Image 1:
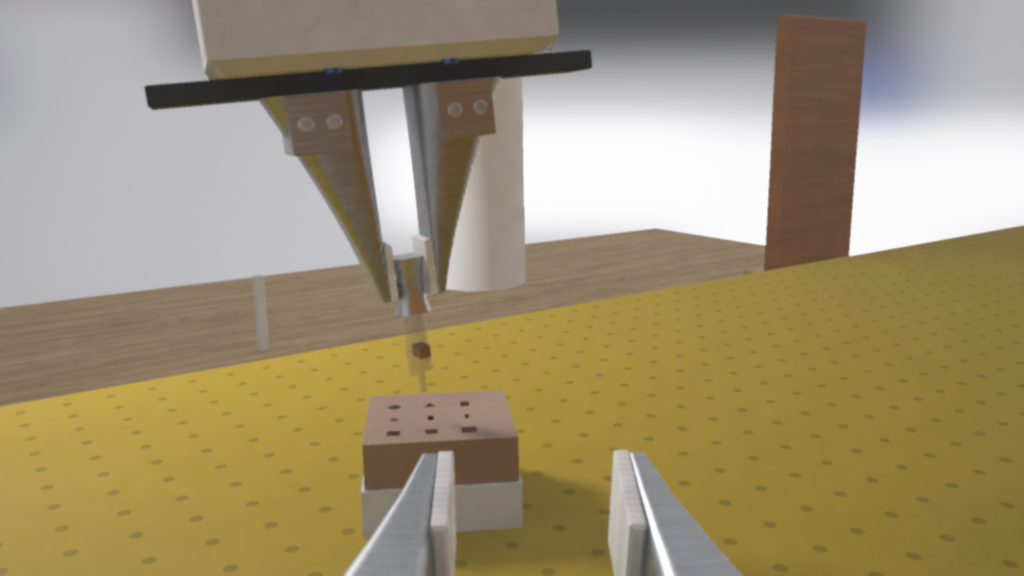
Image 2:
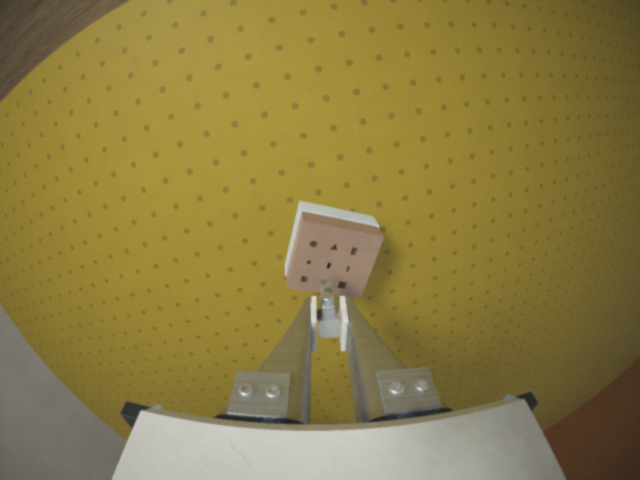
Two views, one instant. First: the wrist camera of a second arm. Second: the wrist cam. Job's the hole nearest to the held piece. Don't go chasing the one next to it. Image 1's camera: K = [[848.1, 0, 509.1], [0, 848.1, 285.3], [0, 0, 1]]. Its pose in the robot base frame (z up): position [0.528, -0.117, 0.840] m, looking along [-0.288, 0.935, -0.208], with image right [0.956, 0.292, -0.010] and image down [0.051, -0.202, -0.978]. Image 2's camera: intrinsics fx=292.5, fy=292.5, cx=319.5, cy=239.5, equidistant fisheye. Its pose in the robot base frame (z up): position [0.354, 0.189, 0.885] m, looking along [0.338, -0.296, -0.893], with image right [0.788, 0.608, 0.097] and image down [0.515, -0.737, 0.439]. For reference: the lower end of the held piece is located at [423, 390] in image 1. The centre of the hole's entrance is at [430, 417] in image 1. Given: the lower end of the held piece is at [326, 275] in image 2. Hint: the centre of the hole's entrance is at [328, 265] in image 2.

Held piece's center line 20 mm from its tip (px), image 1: [415, 332]
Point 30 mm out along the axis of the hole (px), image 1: [427, 330]
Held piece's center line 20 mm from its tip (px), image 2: [328, 295]
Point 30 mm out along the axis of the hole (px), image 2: [336, 296]
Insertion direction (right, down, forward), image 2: [-0.10, -0.44, 0.89]
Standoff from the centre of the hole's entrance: 10 mm
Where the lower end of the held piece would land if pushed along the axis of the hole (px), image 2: [324, 266]
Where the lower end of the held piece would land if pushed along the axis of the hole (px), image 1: [424, 419]
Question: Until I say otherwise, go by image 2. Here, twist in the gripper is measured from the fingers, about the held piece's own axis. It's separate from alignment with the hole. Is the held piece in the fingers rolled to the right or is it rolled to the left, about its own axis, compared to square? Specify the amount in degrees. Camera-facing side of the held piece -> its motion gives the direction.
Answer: Hard to tell from this view: somewhere between 25° left and 13° right. I'd look again from closer, or from another side.
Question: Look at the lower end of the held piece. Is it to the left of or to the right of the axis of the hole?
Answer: Left
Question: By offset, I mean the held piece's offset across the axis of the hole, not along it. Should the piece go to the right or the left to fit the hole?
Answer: It should go to the right.
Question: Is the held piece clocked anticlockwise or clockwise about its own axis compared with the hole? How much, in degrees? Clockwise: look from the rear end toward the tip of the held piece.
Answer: Can't tell exactly from this view: somewhere between 7° anticlockwise and 45° anticlockwise. I'd look again from closer, or from another side.
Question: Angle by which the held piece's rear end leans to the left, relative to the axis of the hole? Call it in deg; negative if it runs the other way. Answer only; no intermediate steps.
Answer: +4
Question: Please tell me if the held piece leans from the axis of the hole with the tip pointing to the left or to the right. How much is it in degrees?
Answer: 4° right
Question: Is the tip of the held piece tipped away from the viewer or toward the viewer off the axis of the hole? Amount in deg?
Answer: 3° away
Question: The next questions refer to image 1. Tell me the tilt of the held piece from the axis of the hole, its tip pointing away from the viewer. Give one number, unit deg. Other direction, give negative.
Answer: -1
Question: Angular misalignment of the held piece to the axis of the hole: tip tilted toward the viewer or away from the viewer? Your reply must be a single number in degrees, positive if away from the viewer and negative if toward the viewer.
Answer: -1
